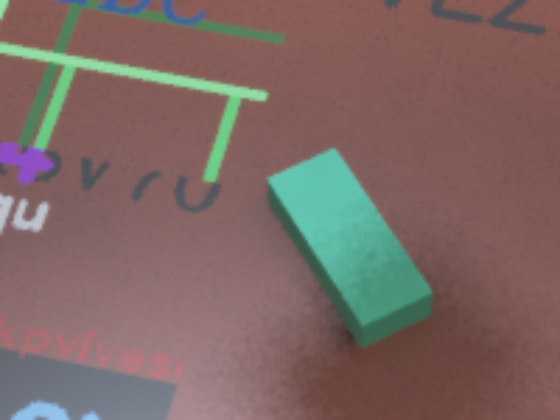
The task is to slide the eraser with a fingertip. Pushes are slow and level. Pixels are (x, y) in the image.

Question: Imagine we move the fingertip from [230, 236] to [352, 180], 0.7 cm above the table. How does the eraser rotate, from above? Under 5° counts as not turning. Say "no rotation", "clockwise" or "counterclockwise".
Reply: clockwise
